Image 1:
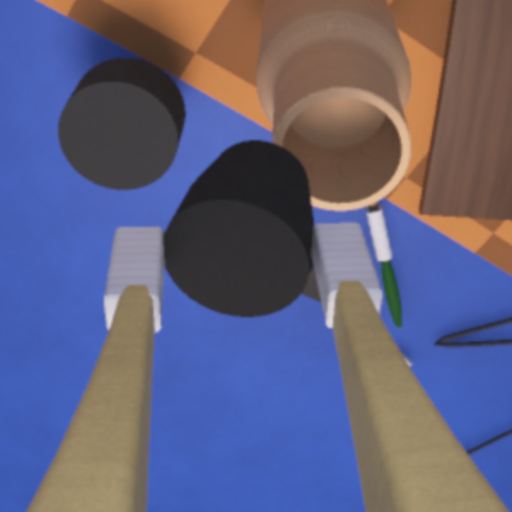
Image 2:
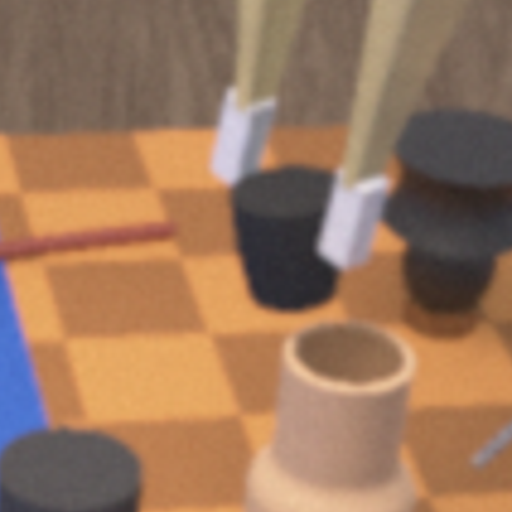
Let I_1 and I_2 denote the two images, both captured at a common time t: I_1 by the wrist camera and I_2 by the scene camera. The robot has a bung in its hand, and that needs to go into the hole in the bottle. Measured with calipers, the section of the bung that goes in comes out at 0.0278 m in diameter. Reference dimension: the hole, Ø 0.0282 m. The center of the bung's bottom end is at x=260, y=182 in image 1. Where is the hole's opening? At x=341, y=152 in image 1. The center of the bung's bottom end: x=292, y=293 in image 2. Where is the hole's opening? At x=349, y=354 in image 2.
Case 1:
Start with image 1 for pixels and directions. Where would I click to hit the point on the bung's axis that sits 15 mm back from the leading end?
x=247, y=222
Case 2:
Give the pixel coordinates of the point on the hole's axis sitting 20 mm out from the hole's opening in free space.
x=346, y=198
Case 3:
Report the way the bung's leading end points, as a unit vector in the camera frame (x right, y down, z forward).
[0.21, -0.60, 0.78]
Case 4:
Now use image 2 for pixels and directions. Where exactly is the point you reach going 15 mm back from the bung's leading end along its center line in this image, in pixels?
x=290, y=239
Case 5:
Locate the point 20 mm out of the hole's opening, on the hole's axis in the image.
x=359, y=285
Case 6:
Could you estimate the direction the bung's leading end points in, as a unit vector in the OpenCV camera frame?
[0.07, 0.83, 0.56]
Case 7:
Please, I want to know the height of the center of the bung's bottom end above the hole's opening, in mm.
10
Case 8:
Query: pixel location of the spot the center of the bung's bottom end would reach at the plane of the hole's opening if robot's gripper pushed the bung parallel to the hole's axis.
x=288, y=326
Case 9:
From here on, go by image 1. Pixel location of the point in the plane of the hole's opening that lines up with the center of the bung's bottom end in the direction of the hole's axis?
x=261, y=161
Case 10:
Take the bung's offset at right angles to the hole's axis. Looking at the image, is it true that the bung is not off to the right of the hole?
Yes
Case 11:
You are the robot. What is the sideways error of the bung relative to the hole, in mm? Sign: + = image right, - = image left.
-19 mm
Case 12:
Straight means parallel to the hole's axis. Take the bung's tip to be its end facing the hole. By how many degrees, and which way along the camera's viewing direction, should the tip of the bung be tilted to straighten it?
3° away from the camera
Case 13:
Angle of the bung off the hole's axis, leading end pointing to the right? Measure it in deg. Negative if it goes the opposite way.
8
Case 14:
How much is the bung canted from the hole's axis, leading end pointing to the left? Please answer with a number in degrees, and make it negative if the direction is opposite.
-8
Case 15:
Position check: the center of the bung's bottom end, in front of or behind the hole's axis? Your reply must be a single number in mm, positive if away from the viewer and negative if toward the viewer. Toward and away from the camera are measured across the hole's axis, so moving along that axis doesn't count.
2
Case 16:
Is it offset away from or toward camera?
Away
